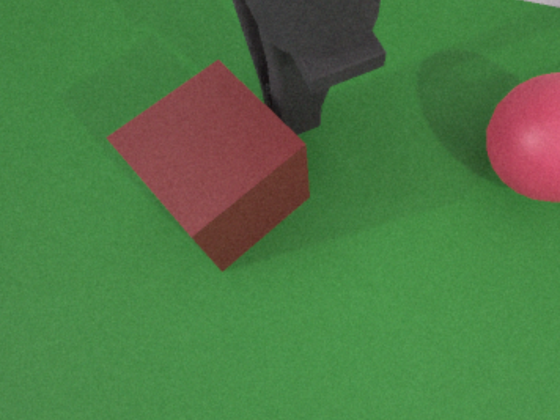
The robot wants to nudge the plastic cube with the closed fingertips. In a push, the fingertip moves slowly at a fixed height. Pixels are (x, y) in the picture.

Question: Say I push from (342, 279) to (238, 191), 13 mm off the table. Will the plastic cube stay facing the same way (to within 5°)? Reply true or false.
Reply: true
